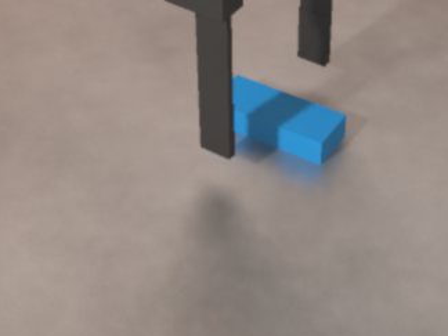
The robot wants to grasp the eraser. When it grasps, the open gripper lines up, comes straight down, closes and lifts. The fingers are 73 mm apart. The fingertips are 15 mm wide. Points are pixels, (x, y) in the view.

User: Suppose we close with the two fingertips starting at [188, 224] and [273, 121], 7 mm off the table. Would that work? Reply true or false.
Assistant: false
